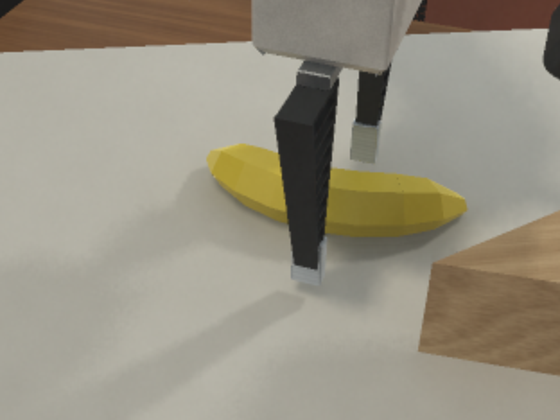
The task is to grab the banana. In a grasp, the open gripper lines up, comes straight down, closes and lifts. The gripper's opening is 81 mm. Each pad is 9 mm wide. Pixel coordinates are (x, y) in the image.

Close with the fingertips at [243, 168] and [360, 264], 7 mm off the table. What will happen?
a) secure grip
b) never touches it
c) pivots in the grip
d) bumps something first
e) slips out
d
